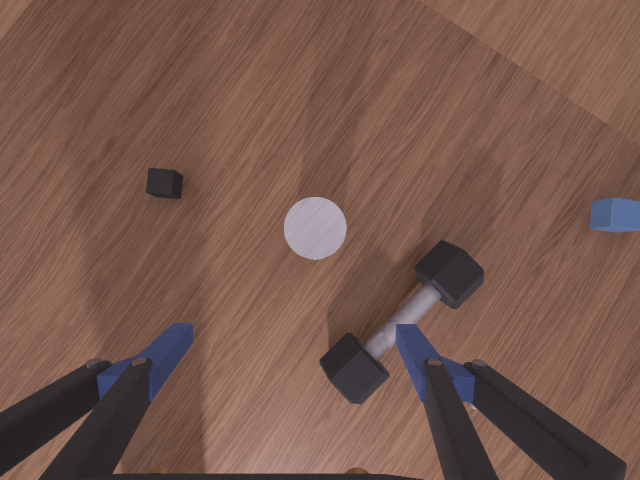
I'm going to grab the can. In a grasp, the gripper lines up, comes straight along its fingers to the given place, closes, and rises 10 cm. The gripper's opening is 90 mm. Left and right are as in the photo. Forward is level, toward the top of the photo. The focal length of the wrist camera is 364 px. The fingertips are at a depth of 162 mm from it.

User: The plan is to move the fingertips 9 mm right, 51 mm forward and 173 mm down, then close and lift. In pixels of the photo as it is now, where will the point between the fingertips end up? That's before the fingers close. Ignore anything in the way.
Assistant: (316, 240)

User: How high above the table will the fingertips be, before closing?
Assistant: 103 mm

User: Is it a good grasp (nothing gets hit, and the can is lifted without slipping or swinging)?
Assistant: Yes

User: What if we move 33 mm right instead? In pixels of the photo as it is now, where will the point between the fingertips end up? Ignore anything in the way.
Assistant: (369, 333)

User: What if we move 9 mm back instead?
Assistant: (294, 353)

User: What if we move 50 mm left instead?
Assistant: (183, 333)

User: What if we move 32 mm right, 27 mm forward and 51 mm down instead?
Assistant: (354, 270)
